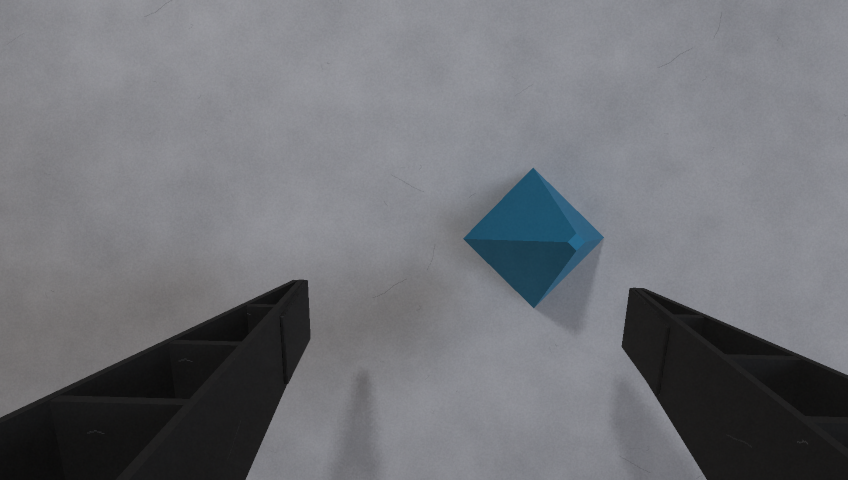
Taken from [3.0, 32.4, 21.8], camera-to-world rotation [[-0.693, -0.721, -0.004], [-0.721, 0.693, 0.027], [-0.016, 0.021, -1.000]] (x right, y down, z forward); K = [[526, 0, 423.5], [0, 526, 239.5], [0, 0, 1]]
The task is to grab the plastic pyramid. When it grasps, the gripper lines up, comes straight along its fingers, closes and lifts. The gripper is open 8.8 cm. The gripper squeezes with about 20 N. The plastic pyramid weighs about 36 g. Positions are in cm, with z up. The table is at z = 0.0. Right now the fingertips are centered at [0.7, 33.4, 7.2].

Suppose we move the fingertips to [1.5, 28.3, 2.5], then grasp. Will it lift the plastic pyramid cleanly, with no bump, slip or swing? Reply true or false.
false

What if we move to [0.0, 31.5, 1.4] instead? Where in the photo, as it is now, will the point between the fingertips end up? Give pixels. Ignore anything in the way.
[503, 267]

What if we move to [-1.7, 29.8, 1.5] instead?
[566, 269]
